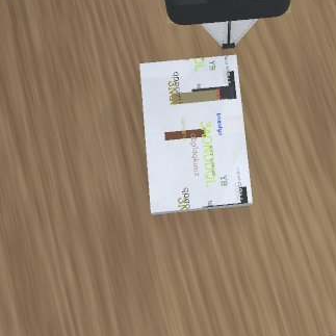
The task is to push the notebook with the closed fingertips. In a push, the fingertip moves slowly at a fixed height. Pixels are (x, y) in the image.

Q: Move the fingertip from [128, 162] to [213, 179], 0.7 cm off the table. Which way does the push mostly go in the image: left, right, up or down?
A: right

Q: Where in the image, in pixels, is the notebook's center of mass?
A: [195, 133]

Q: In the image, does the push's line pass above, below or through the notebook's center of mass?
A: Below it

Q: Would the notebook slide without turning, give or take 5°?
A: No
